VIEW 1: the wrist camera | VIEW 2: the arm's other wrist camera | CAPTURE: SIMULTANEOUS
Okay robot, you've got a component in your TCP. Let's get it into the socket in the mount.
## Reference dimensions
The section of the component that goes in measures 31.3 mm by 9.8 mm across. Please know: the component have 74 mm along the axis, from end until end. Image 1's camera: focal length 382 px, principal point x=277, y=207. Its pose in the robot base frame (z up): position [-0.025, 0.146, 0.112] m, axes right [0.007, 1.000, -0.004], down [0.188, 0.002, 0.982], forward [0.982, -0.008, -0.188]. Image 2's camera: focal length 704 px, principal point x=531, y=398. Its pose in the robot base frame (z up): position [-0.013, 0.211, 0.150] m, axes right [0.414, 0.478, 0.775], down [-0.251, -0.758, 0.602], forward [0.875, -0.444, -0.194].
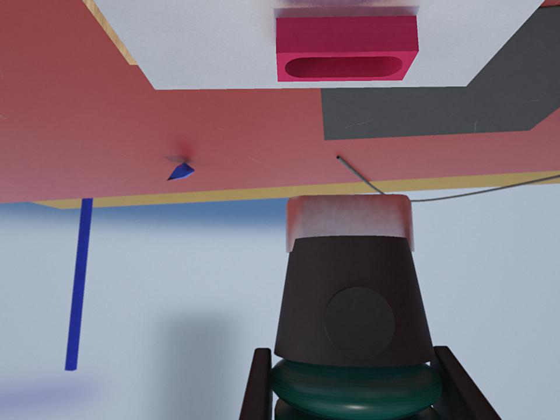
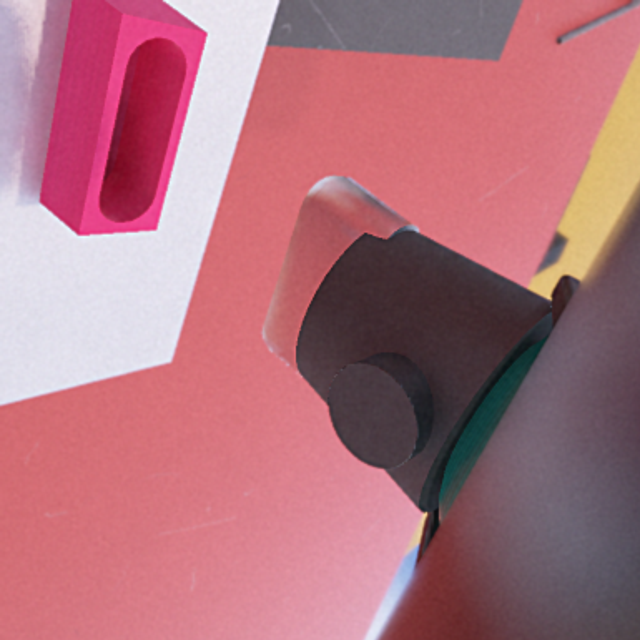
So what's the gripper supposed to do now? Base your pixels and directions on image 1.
Twist the component 3.4° clockwise, as seen from its rear end. Then slide it straight in.
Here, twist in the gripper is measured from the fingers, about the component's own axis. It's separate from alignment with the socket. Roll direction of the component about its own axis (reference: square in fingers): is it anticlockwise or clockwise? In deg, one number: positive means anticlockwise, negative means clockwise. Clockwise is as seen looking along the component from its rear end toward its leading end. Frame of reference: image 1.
3.4
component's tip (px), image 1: x=347, y=198
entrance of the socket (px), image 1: x=343, y=67
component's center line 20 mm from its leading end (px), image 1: x=349, y=278
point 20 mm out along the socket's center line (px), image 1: x=345, y=137
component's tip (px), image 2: x=304, y=264
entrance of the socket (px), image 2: x=142, y=136
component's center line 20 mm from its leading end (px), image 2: x=402, y=342
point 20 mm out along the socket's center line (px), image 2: x=228, y=205
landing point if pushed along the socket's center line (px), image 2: x=142, y=136
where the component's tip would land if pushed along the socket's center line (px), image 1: x=343, y=67
